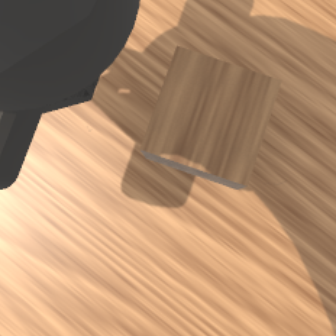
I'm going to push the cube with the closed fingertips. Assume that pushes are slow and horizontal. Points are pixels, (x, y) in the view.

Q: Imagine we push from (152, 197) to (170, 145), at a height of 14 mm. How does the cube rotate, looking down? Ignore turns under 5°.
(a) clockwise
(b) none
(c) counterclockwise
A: a
